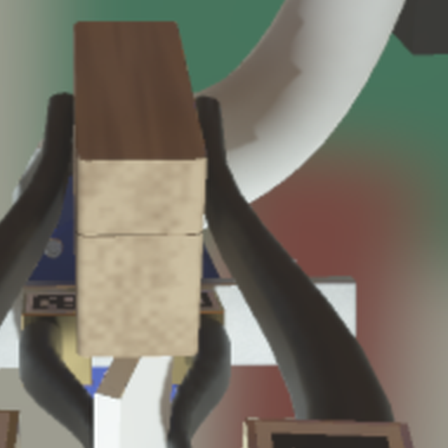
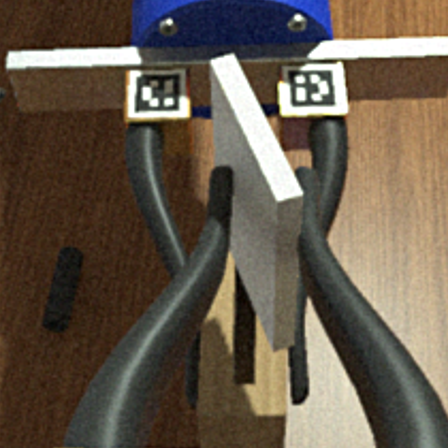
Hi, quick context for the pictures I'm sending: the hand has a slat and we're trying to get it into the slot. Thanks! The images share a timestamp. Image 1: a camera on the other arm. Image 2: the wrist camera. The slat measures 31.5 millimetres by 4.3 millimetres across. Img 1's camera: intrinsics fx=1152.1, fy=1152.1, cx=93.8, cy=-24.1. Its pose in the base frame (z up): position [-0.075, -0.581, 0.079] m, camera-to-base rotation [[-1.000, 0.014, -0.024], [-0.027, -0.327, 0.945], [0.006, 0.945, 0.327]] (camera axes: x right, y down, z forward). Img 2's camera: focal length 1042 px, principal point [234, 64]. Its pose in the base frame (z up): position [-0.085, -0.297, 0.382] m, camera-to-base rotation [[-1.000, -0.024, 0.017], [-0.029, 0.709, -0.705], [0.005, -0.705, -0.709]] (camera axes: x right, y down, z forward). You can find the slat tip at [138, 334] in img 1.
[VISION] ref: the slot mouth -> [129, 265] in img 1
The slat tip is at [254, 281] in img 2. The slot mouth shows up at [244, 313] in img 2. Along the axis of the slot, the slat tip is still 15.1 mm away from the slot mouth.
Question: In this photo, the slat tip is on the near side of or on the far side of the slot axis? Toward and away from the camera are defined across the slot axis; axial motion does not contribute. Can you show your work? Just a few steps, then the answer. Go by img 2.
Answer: Img 2: leading end at [254, 281], slot at [244, 313]
Img 1: leading end at [138, 334], slot at [129, 265]
Let g be the gap along the axis, d the offset away from img 2's camera, and s the offset to the right in img 2
s ≈ 1.9 mm
In img 2 it looks 6.2 mm out along the axis: 0.47 g + 0.88 d - 0.01 s = 6.2
In img 1 it looks 11.5 mm out along the axis: 0.8 g + 0.59 d - 0.03 s = 11.5
Solving: g = 15.2 mm, d = -1.1 mm
So: near side

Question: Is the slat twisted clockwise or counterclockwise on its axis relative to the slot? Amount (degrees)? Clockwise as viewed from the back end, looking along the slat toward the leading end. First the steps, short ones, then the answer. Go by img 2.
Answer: Across its leading end, its midline runs from [244, 284] to [264, 278]
Matched to the slot, that would run from [243, 281] to [264, 281]
So it's rolled about 22° counterclockwise
So: 22 degrees counterclockwise

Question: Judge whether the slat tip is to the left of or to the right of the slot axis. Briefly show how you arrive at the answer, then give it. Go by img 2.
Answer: Leading end at [254, 281], slot at [244, 313]
Gap along the axis ≈ 15.1 mm
Pushed straight in, it lands at [253, 317]
Its miss has a component of 8.8 px right
Scale that way ≈ 4.7 px/mm
Offset = 8.8 / 4.7 = 1.9 mm
So: right

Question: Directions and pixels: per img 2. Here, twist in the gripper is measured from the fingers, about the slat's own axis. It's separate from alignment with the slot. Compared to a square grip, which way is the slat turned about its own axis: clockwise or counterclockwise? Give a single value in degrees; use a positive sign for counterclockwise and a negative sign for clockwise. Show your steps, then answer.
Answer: Across its leading end, its midline runs from [244, 284] to [264, 278]
Square in the fingers, that would run from [243, 281] to [264, 281]
So it's rolled about 22° counterclockwise
So: 22
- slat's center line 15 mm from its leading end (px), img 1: [136, 402]
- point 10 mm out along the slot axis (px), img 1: [128, 314]
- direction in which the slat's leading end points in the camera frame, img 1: [0.01, -0.92, -0.38]
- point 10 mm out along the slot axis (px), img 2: [244, 289]
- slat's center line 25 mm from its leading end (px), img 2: [254, 213]
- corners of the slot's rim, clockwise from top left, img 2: [235, 247], [257, 248], [254, 384], [231, 384]
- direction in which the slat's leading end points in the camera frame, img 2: [0.02, 0.66, 0.75]
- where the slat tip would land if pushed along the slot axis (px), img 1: [140, 261]

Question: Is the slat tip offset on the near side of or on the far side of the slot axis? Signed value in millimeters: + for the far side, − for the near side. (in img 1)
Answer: 1.1

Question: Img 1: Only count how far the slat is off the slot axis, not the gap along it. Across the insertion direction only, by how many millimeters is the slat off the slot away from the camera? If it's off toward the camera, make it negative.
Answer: +1.1 mm

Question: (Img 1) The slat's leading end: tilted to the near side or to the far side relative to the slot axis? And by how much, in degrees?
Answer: 0 degrees
